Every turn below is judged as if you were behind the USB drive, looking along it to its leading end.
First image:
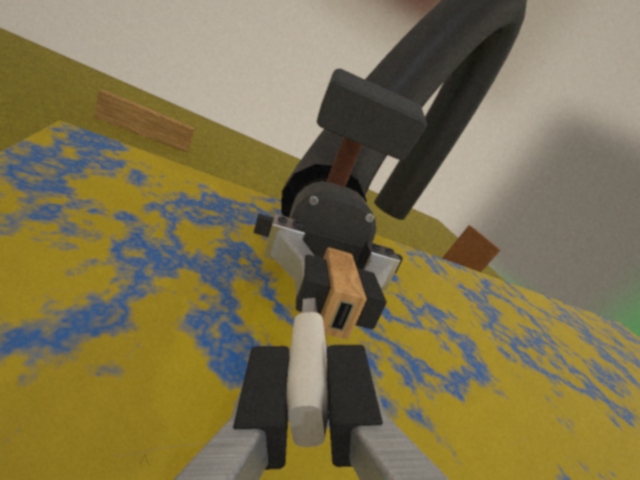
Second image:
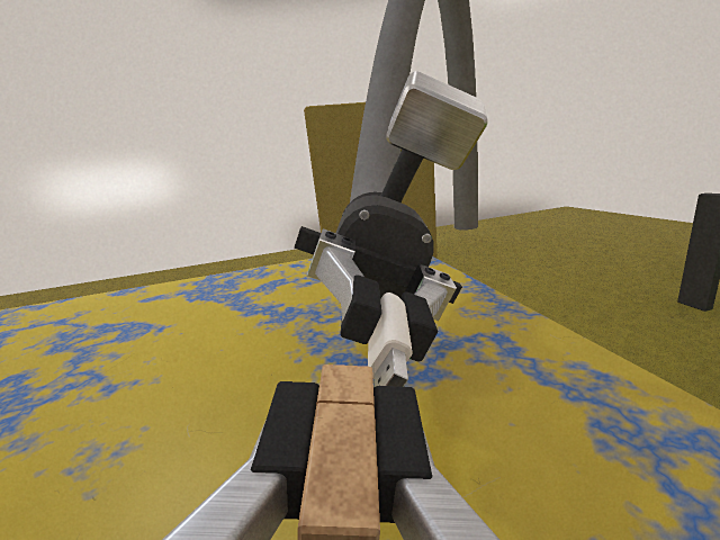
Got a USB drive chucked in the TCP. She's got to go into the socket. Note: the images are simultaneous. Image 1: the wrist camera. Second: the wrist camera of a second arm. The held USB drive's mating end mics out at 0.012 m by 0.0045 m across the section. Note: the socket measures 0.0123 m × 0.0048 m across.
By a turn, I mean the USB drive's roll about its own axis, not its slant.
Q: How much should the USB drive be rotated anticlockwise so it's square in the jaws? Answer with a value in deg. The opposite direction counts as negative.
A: -6

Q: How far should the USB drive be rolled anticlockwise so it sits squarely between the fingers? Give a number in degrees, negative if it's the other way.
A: -6
